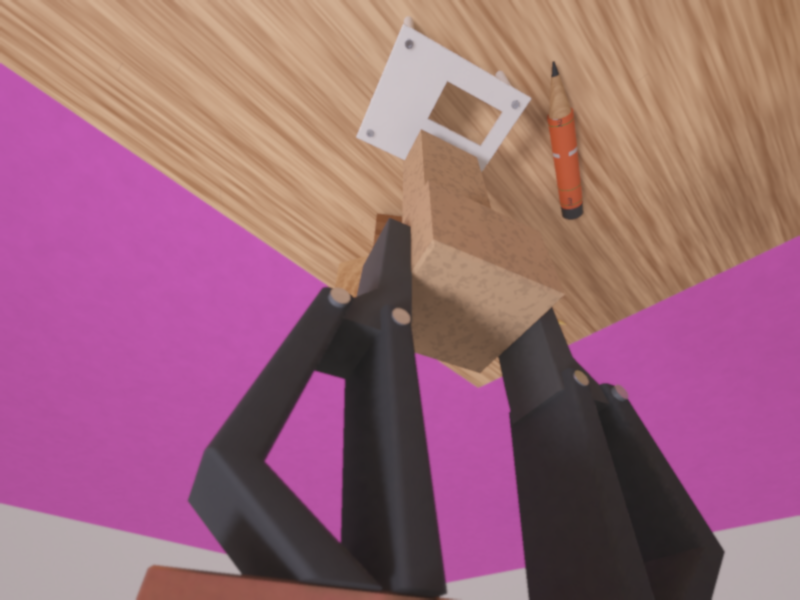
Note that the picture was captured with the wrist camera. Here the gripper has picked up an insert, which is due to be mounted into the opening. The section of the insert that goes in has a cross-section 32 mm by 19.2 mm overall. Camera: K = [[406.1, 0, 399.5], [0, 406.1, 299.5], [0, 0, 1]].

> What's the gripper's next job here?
Move the insert 0.0164 m right and 0.0131 m towards the camera. Then slide it straight in.
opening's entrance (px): (465,115)
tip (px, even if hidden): (439,159)
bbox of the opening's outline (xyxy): [427, 80, 503, 146]
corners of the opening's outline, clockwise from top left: (447,80), (503,112), (481,146), (427,119)
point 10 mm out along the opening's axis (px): (467,123)
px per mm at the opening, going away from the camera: 2.0
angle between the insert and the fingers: 0°
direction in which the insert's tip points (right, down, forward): [0.01, -0.70, 0.71]
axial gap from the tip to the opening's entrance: 0.0117 m
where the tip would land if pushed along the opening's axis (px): (438,148)
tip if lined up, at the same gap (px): (467,124)
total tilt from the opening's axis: 0°
